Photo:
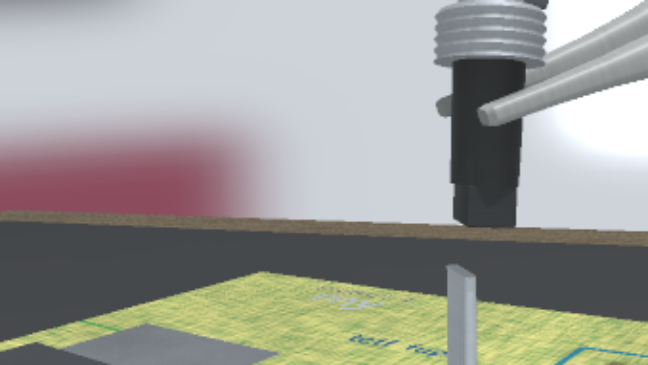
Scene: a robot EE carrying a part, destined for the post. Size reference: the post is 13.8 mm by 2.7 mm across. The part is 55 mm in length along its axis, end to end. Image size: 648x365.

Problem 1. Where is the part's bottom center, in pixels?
(482, 223)
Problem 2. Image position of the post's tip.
(461, 270)
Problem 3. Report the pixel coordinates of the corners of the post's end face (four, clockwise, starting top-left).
(445, 265), (457, 264), (477, 276), (465, 277)
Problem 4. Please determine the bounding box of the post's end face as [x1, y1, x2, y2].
[445, 264, 477, 277]
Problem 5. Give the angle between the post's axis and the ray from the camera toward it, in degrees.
78 degrees
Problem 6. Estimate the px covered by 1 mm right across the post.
4.8
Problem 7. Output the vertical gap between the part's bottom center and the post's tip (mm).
10.1 mm
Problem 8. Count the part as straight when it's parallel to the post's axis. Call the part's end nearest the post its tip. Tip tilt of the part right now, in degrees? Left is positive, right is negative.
+3°
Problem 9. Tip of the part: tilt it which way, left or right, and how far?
3° to the right
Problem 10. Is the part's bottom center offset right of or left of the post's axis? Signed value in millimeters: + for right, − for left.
+4.5
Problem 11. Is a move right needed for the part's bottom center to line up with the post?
no
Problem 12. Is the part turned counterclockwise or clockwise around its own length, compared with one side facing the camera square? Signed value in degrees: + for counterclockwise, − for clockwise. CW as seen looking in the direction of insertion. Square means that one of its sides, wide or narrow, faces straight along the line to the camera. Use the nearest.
+9
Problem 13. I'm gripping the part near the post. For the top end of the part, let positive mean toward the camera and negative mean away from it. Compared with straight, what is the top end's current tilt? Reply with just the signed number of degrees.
-5
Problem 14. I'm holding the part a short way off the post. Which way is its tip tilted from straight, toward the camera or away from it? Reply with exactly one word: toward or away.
toward
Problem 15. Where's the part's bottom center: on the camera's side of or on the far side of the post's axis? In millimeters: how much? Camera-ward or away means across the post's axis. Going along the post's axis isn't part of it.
camera's side, 0.3 mm
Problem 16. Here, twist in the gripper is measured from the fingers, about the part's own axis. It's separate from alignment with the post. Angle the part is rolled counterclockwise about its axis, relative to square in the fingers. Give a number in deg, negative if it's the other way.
-11
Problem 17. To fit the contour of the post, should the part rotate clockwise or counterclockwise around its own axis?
counterclockwise
